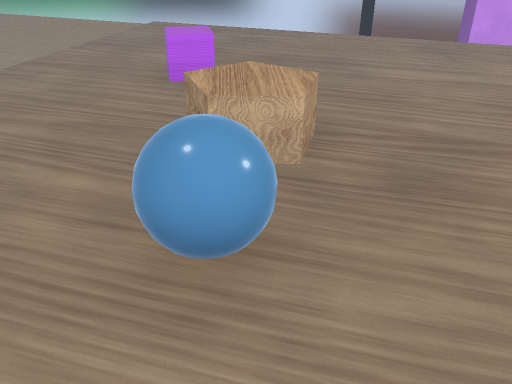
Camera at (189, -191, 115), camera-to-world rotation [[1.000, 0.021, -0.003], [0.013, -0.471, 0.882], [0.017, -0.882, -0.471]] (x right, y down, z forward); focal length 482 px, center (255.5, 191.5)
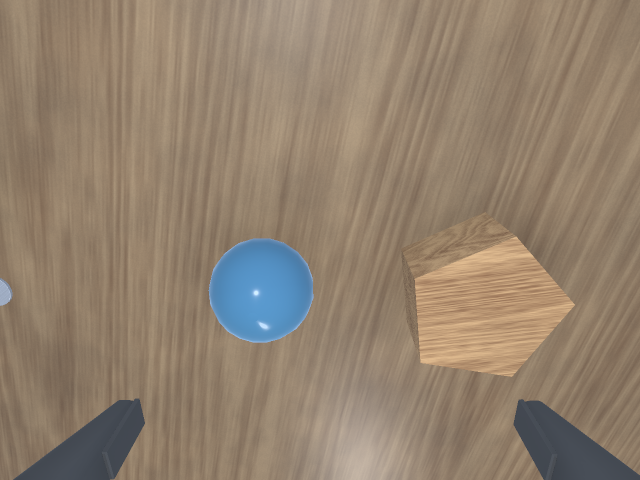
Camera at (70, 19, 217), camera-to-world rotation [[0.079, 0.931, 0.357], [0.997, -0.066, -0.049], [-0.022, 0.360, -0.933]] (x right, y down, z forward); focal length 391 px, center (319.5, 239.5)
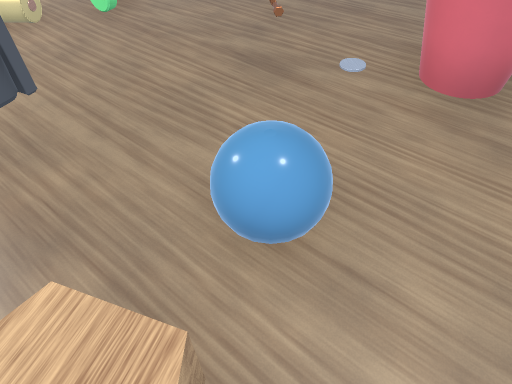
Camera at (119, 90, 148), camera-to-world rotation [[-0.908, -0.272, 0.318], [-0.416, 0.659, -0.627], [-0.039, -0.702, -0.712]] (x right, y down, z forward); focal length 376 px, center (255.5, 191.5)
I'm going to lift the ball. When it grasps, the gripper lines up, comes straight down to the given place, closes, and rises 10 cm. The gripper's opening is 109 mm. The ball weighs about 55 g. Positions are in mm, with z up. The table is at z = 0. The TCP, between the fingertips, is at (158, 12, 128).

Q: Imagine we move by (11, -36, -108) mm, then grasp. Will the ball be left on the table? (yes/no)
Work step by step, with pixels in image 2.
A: Open fingertips: (170, 283) and (362, 282)
Their height above the table: 20 mm
Way in: clear.
The fingers overlap it by 36 mm from their tips.
Width at the pads: 55 mm
Once gripped, the pads press on it head-on.
Weight: about 55 g
Center of mass: (262, 289), 0 mm horizontally from the middle of where it's gripped
The pads can hold that.
Answer: no
